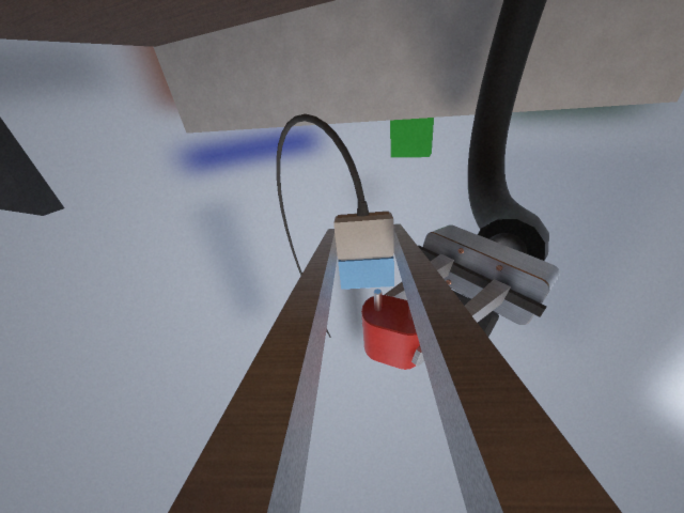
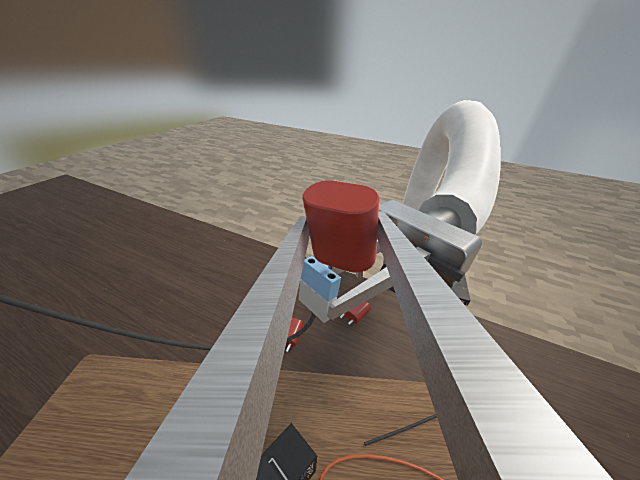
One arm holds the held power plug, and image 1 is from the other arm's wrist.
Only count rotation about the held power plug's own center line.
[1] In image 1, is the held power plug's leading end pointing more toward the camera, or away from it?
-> toward
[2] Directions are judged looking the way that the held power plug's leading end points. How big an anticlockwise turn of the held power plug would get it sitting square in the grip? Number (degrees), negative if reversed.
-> 25
